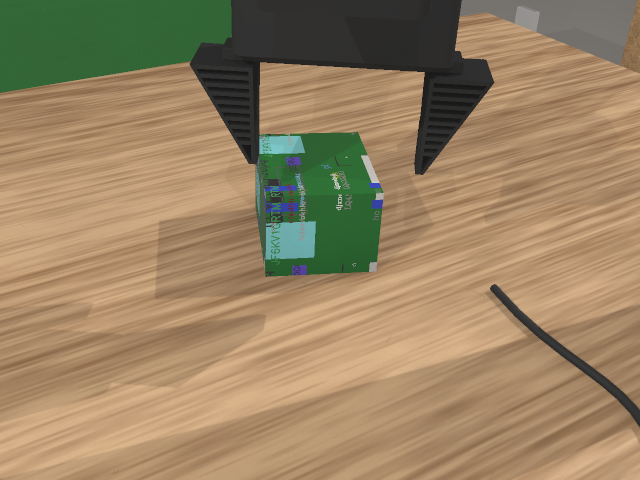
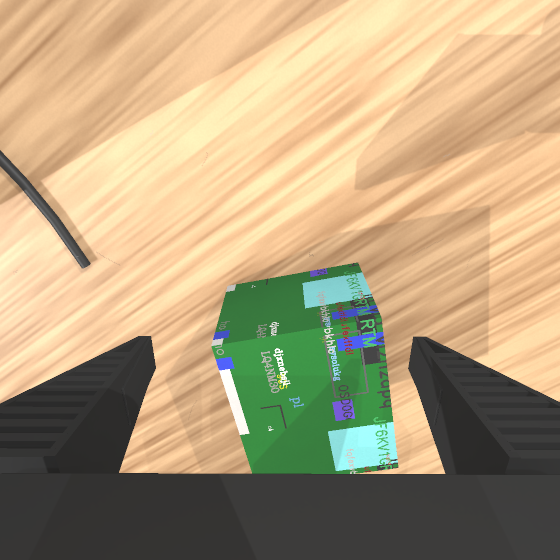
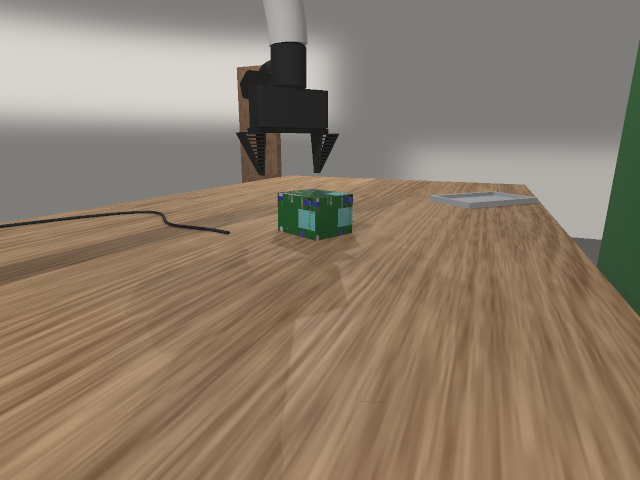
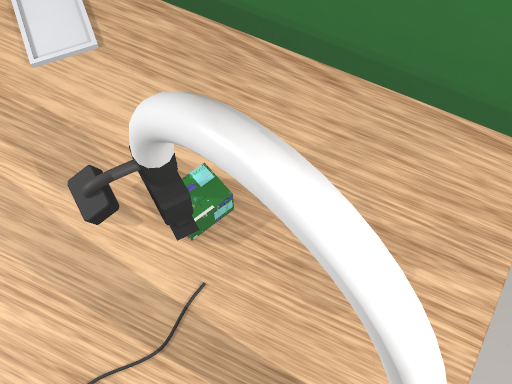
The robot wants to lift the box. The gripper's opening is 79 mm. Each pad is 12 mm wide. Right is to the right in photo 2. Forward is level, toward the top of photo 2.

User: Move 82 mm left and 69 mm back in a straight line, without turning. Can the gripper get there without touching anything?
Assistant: Yes.
